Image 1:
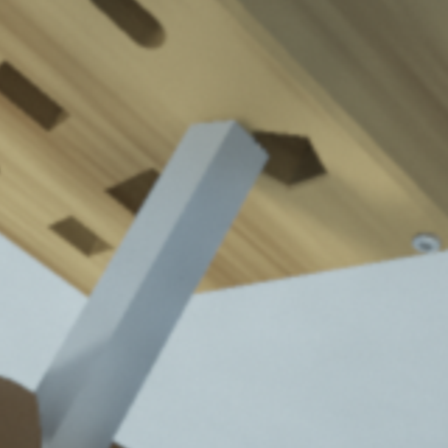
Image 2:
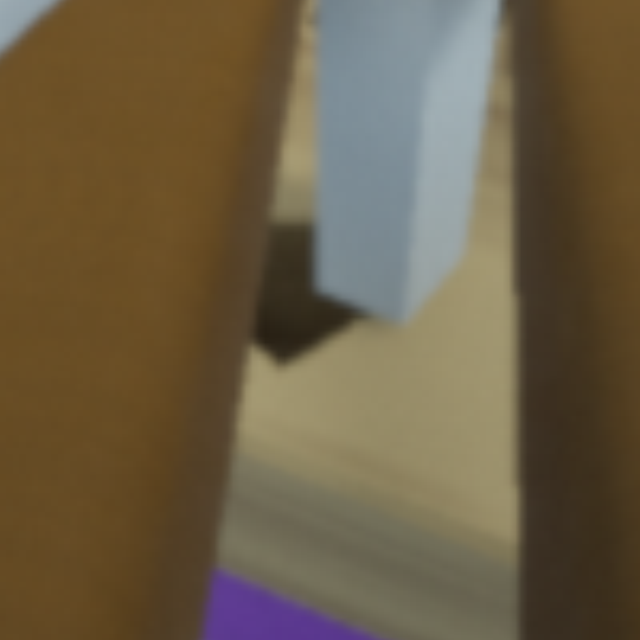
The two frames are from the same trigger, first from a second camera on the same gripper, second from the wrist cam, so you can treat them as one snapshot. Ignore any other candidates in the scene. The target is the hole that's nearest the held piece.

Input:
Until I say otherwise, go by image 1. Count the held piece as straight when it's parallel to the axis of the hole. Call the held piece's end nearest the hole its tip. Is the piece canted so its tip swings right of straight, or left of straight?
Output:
Right
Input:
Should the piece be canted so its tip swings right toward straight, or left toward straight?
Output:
Left
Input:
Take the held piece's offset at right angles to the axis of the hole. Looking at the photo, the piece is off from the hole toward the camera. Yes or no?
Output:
No
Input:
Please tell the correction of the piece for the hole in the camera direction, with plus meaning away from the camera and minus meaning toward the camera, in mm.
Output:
-1.7 mm
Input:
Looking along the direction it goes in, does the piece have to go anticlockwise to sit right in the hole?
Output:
No
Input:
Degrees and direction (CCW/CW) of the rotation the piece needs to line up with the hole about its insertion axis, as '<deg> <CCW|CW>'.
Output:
17 CW
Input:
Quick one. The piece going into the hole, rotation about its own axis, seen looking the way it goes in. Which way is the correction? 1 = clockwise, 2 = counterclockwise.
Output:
1
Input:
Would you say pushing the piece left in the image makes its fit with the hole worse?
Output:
Yes
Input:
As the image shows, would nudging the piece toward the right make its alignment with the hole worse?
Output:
No
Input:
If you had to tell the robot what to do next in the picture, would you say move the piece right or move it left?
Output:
I'd say move it right.
